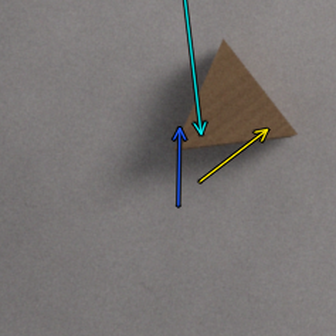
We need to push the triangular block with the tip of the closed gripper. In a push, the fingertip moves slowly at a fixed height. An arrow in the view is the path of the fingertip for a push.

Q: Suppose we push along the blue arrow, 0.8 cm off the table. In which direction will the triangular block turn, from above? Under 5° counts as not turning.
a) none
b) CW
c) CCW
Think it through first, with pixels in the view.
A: The push goes from (178, 205) to (179, 128).
In the view, it goes mostly up.
The center of mass is at (230, 108).
The push's line passes left of the center of mass.
Pushing up, left of the center of mass, turns it clockwise.
Answer: b
